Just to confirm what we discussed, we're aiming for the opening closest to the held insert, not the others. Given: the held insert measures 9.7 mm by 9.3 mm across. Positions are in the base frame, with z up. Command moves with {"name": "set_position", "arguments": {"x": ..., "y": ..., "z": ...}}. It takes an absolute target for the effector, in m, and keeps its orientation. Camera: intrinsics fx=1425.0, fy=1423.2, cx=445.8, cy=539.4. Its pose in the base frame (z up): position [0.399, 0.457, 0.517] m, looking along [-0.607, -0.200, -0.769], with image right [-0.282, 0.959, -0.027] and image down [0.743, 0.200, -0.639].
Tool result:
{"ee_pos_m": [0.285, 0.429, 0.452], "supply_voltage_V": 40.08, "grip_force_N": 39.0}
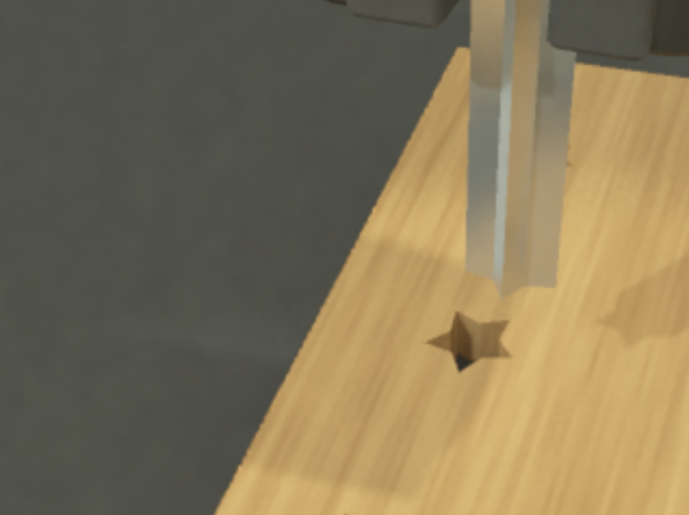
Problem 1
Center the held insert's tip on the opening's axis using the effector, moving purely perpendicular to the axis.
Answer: {"name": "set_position", "arguments": {"x": 0.278, "y": 0.422, "z": 0.452}}
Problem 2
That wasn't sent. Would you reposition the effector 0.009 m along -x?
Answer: {"name": "set_position", "arguments": {"x": 0.276, "y": 0.429, "z": 0.452}}
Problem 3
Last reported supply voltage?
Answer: 40.08 V
